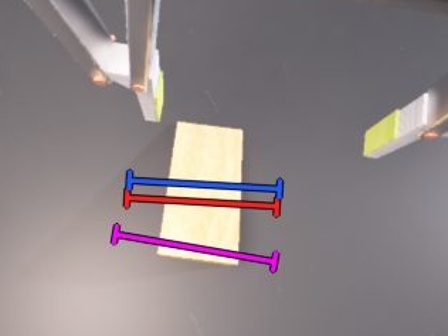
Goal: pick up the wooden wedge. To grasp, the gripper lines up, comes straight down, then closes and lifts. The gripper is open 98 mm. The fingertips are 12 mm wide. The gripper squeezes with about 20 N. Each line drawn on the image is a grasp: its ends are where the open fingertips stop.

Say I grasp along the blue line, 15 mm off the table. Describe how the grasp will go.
It's held firmly, and lifts cleanly.
